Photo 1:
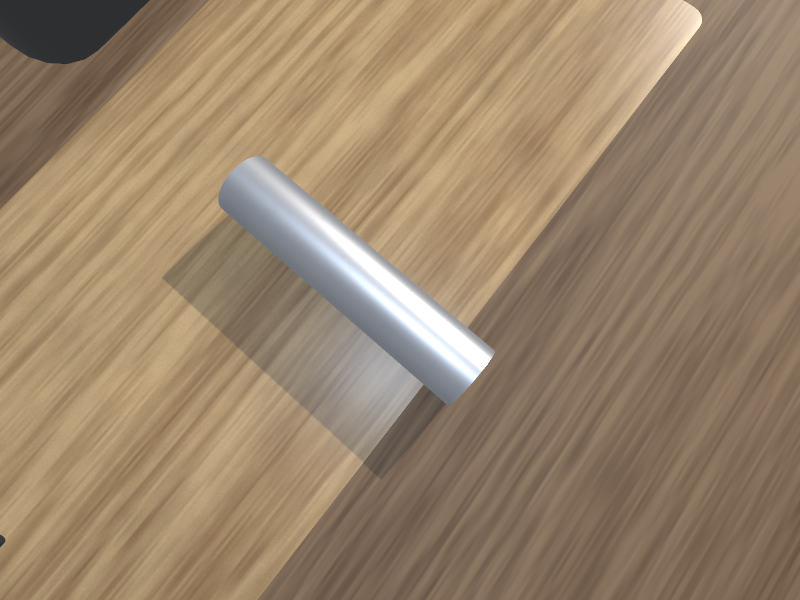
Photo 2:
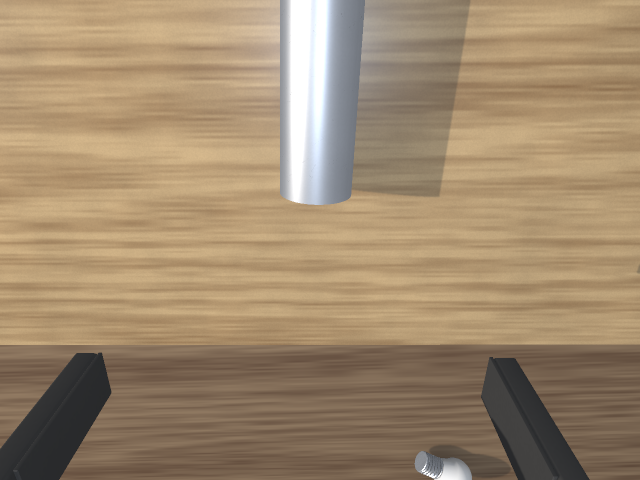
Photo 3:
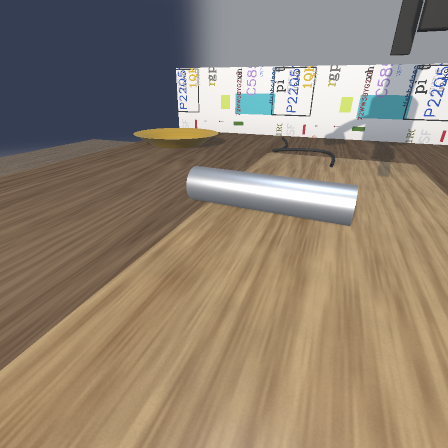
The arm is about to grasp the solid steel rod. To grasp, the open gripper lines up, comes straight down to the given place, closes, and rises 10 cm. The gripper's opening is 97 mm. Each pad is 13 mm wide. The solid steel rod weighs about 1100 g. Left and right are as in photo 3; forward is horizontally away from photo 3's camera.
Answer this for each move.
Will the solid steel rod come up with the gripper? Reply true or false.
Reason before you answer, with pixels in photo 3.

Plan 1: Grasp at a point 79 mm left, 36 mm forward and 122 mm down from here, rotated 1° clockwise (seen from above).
Open fingertips: [249, 223] and [277, 188]
Their height above the table: 8 mm
Way in: clear.
The fingers overlap it by 26 mm from their tips.
Width at the pads: 34 mm
Once gripped, the pads press on it head-on.
Weight: about 1100 g
Center of mass: [266, 193], 1 mm horizontally from the middle of where it's gripped
The pads can hold that.
Answer: true
